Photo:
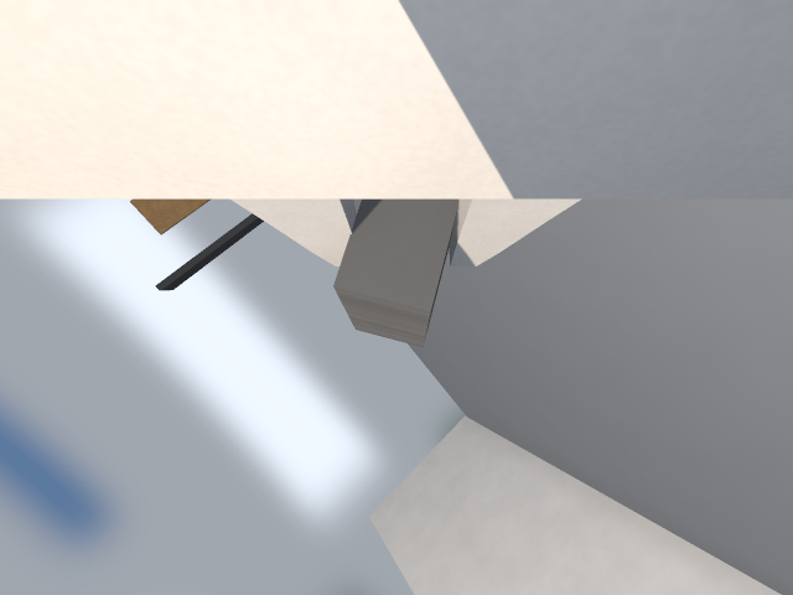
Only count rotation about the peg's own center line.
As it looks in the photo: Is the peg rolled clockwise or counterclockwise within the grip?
clockwise

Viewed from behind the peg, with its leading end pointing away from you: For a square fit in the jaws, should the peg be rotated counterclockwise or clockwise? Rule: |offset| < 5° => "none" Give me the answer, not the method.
counterclockwise

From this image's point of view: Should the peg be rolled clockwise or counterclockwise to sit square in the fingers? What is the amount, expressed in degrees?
15.0° counterclockwise
